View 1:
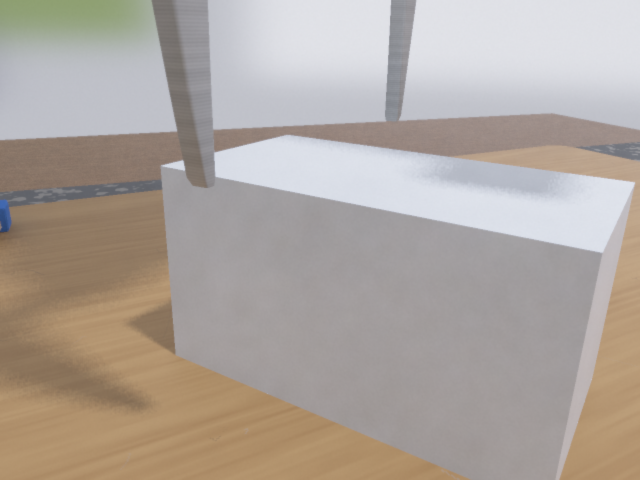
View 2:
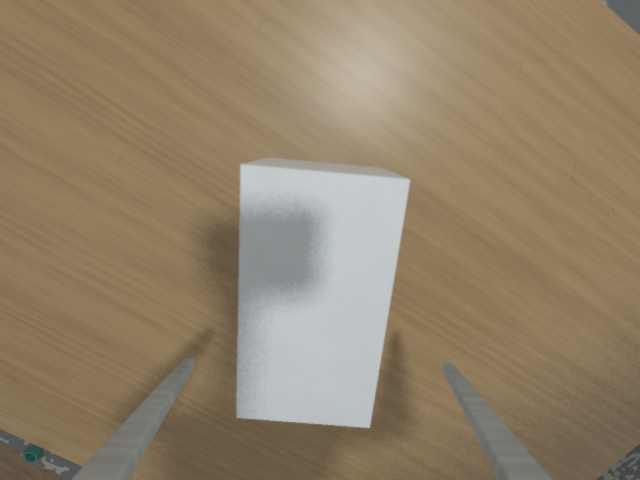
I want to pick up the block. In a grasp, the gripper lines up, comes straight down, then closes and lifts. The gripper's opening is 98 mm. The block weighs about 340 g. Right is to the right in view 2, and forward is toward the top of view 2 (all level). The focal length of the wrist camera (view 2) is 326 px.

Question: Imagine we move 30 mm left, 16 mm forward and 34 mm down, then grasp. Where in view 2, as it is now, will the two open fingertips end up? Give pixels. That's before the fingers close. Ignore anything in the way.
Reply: (155, 287) and (359, 292)

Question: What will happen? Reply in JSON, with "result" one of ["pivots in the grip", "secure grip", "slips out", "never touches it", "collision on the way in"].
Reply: {"result": "collision on the way in"}
